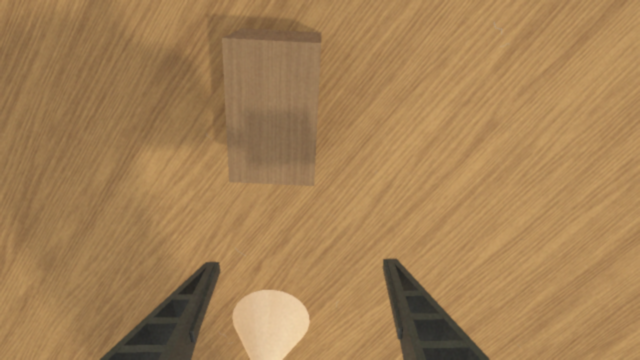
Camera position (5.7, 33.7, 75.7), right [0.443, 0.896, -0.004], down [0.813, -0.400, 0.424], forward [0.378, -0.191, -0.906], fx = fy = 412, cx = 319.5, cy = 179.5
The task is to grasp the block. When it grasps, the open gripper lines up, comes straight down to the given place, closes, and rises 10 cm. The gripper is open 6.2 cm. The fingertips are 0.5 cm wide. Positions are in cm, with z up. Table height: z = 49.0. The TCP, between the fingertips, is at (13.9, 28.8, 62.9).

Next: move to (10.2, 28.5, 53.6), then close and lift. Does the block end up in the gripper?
Yes

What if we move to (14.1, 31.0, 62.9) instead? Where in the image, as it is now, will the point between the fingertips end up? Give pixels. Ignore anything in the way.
(355, 246)

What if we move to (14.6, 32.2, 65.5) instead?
(403, 291)

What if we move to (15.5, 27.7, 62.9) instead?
(295, 303)

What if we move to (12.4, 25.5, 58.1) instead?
(230, 205)

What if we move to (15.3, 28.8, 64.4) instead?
(317, 318)

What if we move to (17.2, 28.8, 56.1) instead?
(333, 233)

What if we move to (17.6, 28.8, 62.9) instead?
(342, 330)
